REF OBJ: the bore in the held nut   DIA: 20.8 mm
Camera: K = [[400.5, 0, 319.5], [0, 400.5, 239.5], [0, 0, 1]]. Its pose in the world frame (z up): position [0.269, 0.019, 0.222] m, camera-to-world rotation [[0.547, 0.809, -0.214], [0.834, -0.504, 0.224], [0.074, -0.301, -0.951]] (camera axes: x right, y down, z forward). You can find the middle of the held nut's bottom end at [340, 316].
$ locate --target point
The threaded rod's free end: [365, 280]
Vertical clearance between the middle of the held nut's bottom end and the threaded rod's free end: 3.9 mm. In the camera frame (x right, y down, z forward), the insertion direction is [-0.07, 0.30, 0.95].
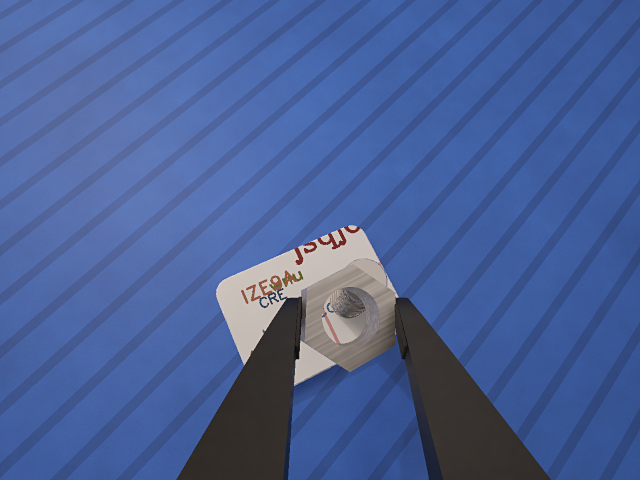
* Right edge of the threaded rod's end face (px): [386, 280]
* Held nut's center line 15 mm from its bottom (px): [350, 316]
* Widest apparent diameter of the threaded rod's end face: 44 px
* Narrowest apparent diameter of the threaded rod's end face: 42 px
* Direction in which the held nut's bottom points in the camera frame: [-0.17, 0.17, 0.97]
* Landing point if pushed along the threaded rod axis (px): [339, 317]
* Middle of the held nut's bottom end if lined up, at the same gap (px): [366, 278]
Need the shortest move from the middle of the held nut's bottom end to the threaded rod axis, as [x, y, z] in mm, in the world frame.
[-6.8, 17.4, 0.0]
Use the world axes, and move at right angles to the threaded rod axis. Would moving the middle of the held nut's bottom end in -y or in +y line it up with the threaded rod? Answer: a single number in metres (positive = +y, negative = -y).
+0.0174
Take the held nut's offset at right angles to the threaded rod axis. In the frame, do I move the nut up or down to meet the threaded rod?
up
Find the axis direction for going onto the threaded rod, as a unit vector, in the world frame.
[0.00, 0.00, -1.00]
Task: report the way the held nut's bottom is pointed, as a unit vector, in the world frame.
[-0.16, -0.01, -0.99]
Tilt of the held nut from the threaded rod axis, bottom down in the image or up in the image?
Up
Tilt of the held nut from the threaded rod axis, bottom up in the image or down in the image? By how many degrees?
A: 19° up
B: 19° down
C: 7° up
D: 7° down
C
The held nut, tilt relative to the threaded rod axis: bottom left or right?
Left
